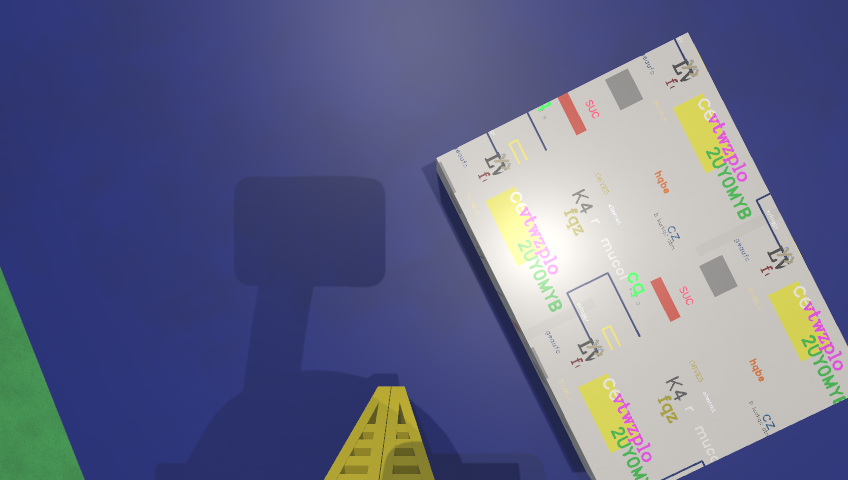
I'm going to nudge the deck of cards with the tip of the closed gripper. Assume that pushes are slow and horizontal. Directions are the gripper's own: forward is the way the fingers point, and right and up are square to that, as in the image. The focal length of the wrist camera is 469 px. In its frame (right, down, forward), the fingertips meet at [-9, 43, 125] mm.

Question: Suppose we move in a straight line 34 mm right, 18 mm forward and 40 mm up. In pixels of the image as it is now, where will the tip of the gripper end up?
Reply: [517, 234]

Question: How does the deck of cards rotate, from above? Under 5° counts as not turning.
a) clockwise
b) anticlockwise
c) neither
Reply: a
